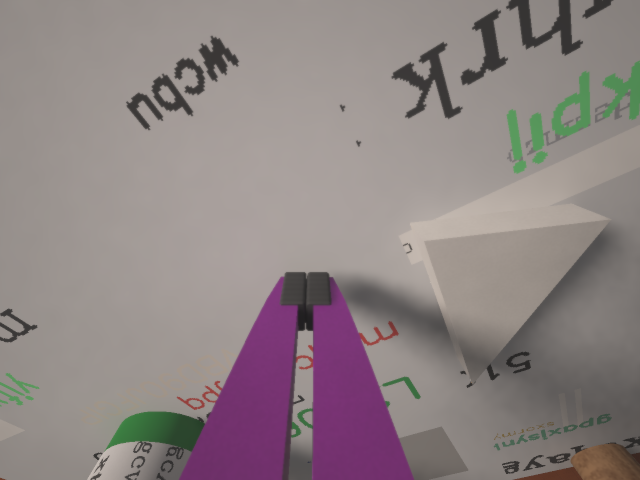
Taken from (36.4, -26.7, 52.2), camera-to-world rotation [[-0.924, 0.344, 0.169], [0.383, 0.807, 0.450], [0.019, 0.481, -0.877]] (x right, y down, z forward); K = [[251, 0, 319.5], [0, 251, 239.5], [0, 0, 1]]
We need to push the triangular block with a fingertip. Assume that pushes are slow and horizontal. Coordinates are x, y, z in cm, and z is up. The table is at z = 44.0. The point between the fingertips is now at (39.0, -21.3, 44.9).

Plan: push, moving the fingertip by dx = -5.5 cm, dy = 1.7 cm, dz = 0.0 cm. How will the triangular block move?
It slides, and turns clockwise by about 25° (seen from above).

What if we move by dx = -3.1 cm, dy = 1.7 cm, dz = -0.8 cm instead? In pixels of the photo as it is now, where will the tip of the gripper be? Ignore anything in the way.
(394, 279)

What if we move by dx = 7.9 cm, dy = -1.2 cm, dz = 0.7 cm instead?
(102, 338)

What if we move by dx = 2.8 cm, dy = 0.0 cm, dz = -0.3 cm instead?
(244, 302)

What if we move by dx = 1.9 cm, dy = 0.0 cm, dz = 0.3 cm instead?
(259, 305)
